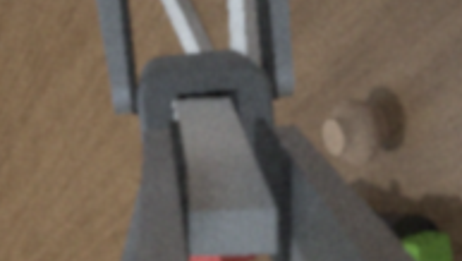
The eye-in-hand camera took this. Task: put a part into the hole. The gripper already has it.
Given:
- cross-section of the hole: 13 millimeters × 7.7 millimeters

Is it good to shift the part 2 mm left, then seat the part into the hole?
No. That move goes the wrong way. Swing the part's back end 4 degrees up in the image, pivoting on its leading end. Turn it 4 degrees counterclockwise, as seen from its back end. Shift the part 2 mm right. Then push it straight in.
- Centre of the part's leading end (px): [201, 113]
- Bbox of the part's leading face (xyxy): [173, 98, 229, 129]
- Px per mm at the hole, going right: 4.7
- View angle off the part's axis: 12 degrees
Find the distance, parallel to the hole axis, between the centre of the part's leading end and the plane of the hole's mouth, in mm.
Hard to tell when looking along the axis: about 6 to 28 mm. A side view would settle it.
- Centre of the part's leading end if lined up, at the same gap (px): [211, 114]
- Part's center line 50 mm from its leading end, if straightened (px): [217, 156]
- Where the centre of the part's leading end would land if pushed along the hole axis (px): [199, 108]
